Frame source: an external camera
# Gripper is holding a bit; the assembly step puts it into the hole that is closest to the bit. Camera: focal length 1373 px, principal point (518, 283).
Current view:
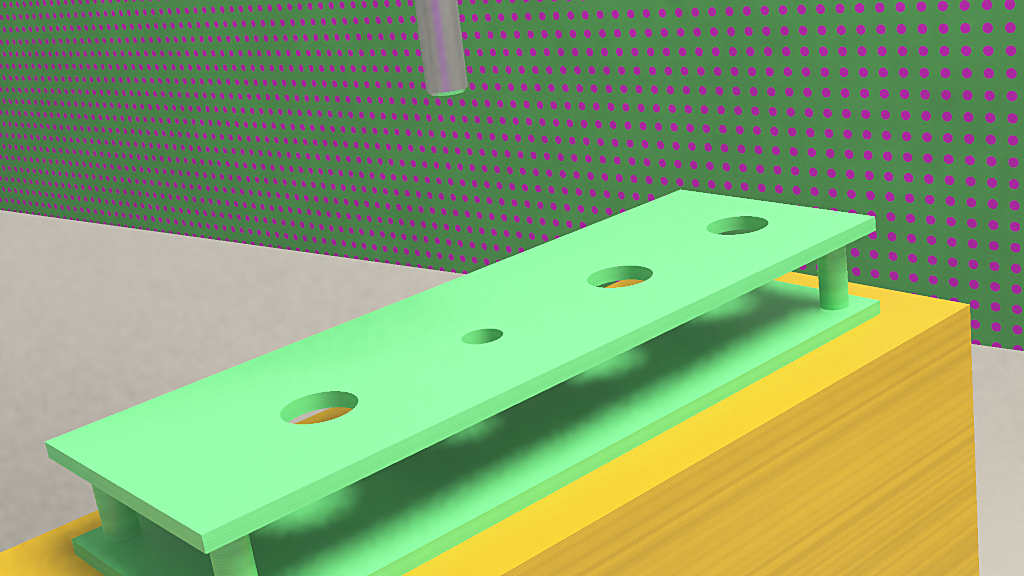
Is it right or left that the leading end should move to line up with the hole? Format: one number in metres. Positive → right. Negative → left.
-0.0005
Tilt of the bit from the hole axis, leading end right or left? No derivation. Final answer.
Left
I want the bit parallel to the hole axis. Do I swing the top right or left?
Left
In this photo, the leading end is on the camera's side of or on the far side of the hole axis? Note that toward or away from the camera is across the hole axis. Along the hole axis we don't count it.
Far side
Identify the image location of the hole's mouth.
(482, 336)
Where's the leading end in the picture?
(447, 92)
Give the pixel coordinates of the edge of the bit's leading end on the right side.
(464, 90)
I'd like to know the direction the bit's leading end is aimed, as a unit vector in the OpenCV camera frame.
[0.11, 0.95, 0.29]
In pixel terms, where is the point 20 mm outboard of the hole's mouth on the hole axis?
(462, 208)
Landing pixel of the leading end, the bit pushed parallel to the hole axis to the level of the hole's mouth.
(484, 332)
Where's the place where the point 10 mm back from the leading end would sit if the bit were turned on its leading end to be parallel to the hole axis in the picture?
(436, 22)
